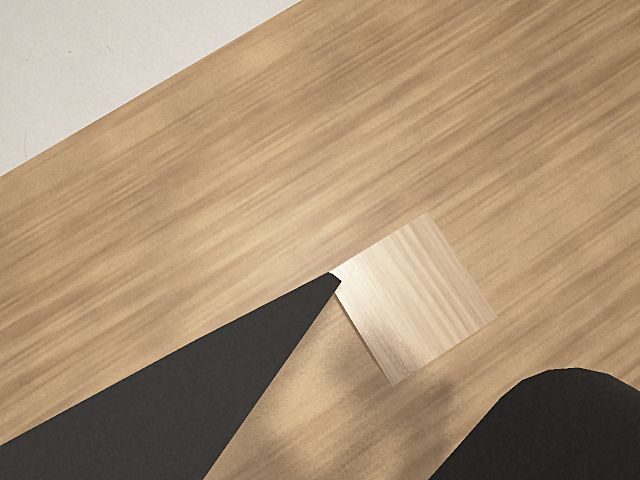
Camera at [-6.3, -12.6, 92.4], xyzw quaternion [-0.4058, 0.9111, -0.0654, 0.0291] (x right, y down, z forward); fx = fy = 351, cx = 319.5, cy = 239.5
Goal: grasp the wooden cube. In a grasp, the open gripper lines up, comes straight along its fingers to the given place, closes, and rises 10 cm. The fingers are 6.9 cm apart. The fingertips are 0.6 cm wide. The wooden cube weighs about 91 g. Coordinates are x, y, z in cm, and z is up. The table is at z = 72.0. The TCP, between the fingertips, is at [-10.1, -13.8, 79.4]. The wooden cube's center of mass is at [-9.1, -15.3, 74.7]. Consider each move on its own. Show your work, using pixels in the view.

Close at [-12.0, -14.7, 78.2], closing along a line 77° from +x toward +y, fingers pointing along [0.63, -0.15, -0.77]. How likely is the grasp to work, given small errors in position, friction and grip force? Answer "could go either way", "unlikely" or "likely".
Open fingertips: [379, 407] and [530, 318]
Their height above the table: 6.2 cm
Way in: clear.
Between the pads: nothing. They close 0.9 cm short of it.
Answer: unlikely

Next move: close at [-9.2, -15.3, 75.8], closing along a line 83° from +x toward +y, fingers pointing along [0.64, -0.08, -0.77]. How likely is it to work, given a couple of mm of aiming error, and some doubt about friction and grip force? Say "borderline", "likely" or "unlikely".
Open fingertips: [343, 341] and [461, 256]
Their height above the table: 3.8 cm
Way in: clear.
The fingers overlap it by 2.3 cm from their tips.
Width at the pads: 5.3 cm
Once gripped, the pads press on it head-on.
Weight: about 91 g
Center of mass: [396, 295]
The pads can hold that.
Answer: likely

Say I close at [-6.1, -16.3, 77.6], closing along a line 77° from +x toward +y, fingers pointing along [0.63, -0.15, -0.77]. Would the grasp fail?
Open fingertips: [309, 265] and [449, 189]
Their height above the table: 5.6 cm
Way in: clear.
Between the pads: nothing. They close 0.2 cm to the side of it.
Answer: Yes.

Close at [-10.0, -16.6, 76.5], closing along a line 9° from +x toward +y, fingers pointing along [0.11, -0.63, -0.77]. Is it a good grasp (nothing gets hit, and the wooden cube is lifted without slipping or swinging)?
Open fingertips: [378, 243] and [502, 340]
Their height above the table: 4.5 cm
Way in: a finger hits the wooden cube at [360, 252].
Answer: No.

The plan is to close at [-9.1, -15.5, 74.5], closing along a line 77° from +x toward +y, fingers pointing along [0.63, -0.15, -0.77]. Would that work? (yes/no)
Open fingertips: [339, 326] and [456, 259]
Their height above the table: 2.5 cm
Way in: clear.
The fingers overlap it by 4.0 cm from their tips.
Width at the pads: 5.3 cm
Once gripped, the pads press on it head-on.
Weight: about 91 g
Center of mass: [396, 295]
The pads can hold that.
Answer: yes

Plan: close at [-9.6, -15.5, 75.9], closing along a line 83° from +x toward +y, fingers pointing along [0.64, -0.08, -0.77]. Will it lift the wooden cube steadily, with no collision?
Open fingertips: [352, 344] and [471, 258]
Their height above the table: 3.9 cm
Way in: clear.
The fingers overlap it by 2.1 cm from their tips.
Width at the pads: 5.3 cm
Once gripped, the pads press on it head-on.
Weight: about 91 g
Center of mass: [396, 295]
The pads can hold that.
Answer: Yes

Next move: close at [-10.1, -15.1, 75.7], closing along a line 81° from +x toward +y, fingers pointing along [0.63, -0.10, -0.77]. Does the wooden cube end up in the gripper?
Open fingertips: [350, 356] and [472, 274]
Their height above the table: 3.7 cm
Way in: clear.
The fingers overlap it by 2.3 cm from their tips.
Width at the pads: 5.3 cm
Once gripped, the pads press on it head-on.
Weight: about 91 g
Center of mass: [396, 295]
The pads can hold that.
Answer: Yes.
